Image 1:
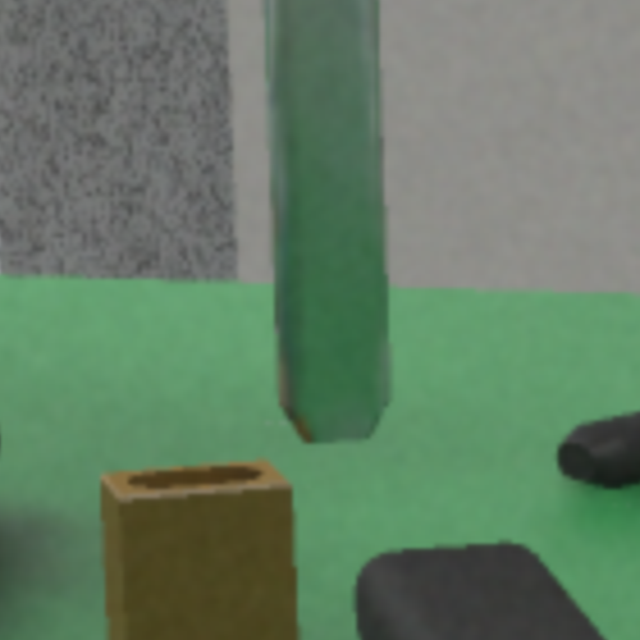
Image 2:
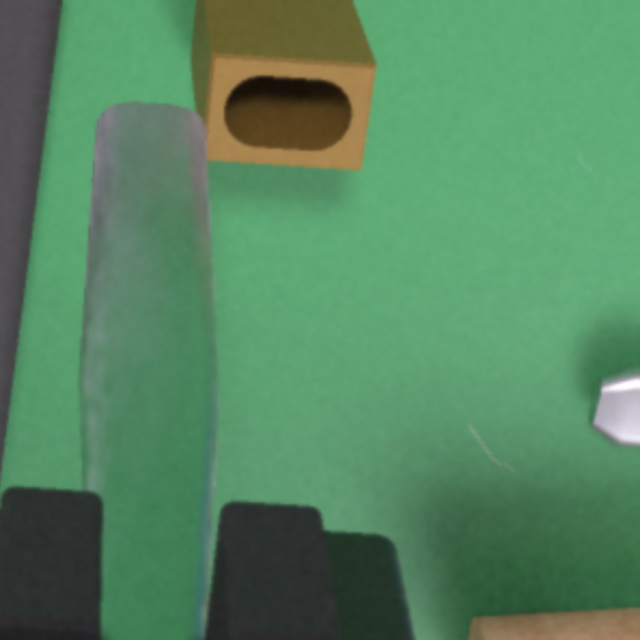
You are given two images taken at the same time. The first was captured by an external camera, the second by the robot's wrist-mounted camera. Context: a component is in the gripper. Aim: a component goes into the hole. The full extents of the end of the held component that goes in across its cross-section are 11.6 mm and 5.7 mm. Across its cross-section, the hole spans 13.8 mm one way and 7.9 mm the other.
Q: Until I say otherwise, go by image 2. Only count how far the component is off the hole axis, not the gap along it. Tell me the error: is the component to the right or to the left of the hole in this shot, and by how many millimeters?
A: To the left, 14.4 millimeters

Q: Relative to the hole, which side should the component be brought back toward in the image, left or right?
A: Right

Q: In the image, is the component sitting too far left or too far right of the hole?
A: Left

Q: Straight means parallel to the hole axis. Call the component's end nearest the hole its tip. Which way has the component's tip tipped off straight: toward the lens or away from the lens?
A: Toward the lens, by 3°.

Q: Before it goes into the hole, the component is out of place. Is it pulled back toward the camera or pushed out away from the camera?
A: Pulled back

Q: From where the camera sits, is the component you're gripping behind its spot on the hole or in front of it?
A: In front
